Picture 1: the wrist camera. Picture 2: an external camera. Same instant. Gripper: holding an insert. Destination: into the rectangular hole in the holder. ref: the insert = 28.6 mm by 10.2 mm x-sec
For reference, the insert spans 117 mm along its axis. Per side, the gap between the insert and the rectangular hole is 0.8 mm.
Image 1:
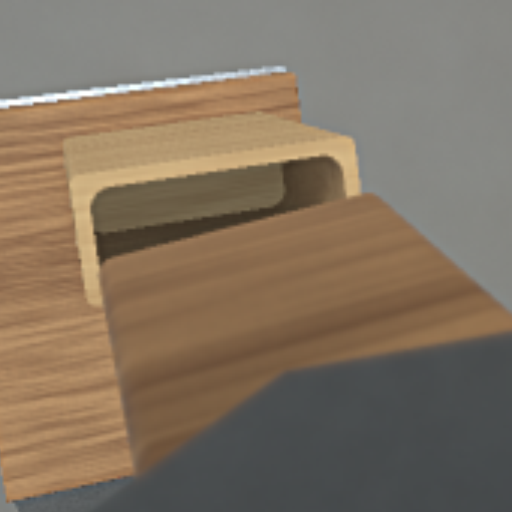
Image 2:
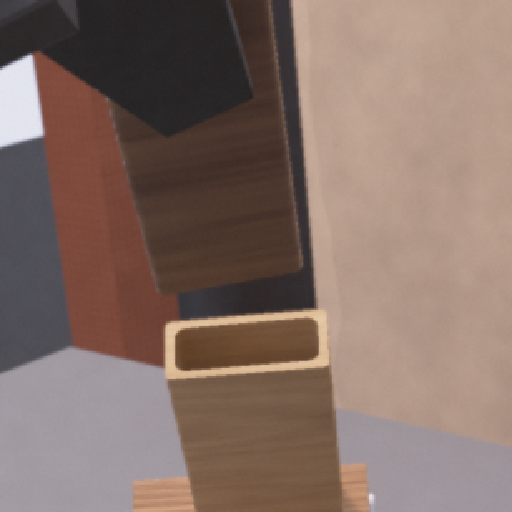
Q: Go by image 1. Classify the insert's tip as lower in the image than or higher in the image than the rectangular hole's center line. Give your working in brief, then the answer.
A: Tip at (252,272), rectangular hole at (224,219)
Gap along the axis ≈ 26.9 mm
Pushed straight in, it lands at (216,234)
Its miss has a component of 14.7 px toward the bottom of the picture
Scale that way ≈ 8.32 px/mm
Offset = 14.7 / 8.32 = 1.8 mm
Answer: Lower
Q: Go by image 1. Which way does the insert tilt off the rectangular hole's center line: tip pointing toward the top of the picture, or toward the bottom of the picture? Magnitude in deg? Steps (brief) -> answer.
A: Tip at (252,272)
20 mm back along its center line: (293,342)
If it were straight, that would be at (291,314)
The difference has a component of 28.9 px toward the bottom of the picture
At about 11.81 px/mm, that's 28.9 / 11.81 = 2.4 mm
Its tail end leans asin(2.4 / 20) = 7° that way, so its tip points toward the top of the picture
Answer: Up, 7°
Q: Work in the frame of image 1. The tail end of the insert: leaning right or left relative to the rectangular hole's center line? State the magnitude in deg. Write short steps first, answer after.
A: Tip at (252,272)
20 mm back along its center line: (293,342)
If it were straight, that would be at (291,314)
The difference has a component of 2.3 px right
At about 11.89 px/mm, that's 2.3 / 11.89 = 0.2 mm
Its tail end leans asin(0.2 / 20) = 1° that way, so its tip points left
Answer: Right, 1°
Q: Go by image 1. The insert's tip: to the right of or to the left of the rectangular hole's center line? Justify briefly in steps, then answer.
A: Tip at (252,272), rectangular hole at (224,219)
Gap along the axis ≈ 26.9 mm
Pushed straight in, it lands at (216,234)
Its miss has a component of 7.8 px left
Scale that way ≈ 8.46 px/mm
Offset = 7.8 / 8.46 = 0.9 mm
Answer: Left
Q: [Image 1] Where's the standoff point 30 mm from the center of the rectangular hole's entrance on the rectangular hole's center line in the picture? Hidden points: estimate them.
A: (267,259)
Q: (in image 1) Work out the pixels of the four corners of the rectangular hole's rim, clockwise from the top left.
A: (87,190), (340,152), (352,246), (102,289)
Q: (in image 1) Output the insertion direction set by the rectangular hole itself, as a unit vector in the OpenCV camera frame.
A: [-0.31, -0.08, 0.95]
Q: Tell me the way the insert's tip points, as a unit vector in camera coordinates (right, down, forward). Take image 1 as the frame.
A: [-0.31, -0.20, 0.93]
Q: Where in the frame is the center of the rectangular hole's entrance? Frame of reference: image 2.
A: (246,344)
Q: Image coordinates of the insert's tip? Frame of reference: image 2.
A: (226,262)
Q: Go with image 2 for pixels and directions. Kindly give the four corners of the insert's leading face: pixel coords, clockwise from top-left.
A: (151,254), (295,228), (303,271), (157,296)
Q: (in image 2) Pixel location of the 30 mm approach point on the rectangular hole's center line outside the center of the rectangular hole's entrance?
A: (230,244)
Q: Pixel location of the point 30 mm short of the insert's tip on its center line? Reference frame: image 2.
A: (208,164)
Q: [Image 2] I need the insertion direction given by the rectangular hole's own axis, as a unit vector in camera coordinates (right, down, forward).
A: [0.15, 0.57, 0.81]
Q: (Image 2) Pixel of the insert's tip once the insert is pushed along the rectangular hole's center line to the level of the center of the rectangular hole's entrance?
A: (240,350)
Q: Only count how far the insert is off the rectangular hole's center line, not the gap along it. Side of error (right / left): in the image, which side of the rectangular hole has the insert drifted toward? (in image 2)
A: Left
